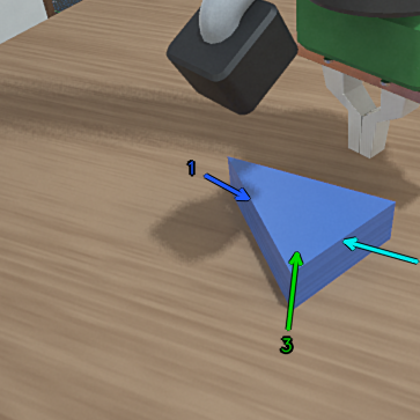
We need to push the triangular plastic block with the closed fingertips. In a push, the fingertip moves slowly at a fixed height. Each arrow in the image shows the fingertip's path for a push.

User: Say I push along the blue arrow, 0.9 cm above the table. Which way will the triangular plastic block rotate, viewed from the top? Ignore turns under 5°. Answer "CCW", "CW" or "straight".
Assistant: CW
